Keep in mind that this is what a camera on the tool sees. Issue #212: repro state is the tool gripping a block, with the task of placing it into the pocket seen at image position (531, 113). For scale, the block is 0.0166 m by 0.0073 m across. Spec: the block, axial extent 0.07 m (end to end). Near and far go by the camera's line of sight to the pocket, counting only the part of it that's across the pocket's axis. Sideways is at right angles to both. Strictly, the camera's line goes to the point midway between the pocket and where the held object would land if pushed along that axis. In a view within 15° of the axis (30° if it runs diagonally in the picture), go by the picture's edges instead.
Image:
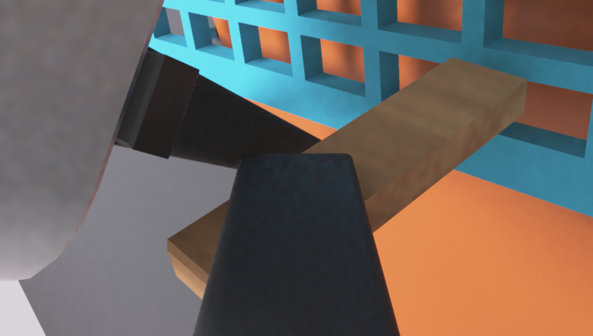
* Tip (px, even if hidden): (489, 82)
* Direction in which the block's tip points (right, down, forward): [0.73, -0.48, 0.48]
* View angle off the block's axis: 41.8°
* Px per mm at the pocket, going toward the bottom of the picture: 5.2
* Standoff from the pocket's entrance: 3 mm
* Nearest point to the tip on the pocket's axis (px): (522, 119)
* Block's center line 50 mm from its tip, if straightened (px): (305, 190)

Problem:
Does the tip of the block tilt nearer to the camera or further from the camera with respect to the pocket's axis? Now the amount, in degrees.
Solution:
Nearer, 5.1°

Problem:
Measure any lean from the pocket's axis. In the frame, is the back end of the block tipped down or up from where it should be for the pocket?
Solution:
down

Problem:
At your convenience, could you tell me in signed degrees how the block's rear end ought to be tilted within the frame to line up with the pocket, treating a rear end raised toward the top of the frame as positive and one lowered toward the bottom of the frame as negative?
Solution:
+3.1°

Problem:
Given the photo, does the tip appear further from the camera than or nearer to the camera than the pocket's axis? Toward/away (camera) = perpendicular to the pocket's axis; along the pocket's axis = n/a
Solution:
Further

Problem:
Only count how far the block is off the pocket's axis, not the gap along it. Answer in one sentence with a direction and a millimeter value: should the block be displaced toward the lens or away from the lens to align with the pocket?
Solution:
It should be displaced 2 mm toward the lens.

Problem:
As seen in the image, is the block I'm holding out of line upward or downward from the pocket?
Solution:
upward

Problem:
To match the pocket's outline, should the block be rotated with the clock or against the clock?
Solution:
against

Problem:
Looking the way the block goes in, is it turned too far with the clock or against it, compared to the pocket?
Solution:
With it
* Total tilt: 6.0°
